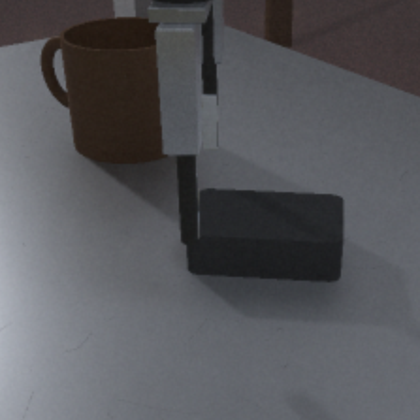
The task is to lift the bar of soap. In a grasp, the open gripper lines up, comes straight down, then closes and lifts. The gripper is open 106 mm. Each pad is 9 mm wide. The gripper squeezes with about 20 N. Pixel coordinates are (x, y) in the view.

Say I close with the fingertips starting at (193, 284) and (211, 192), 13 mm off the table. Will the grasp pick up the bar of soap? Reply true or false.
true
